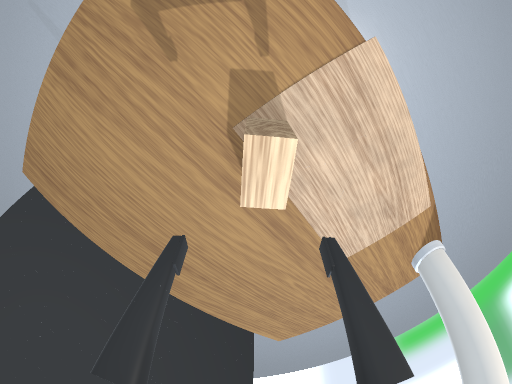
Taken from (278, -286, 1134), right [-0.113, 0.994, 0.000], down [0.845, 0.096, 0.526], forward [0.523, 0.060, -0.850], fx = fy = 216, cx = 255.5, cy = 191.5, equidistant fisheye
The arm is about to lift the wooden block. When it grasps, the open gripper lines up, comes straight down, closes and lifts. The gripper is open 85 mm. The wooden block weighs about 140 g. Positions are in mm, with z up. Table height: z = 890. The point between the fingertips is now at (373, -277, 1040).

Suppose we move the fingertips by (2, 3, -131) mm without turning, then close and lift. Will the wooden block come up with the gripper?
Yes

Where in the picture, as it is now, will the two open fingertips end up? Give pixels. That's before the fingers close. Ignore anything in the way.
(219, 160) and (294, 161)

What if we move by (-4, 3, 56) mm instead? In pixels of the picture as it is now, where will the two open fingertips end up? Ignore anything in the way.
(167, 318) and (352, 318)

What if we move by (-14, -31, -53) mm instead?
(166, 177) and (271, 178)
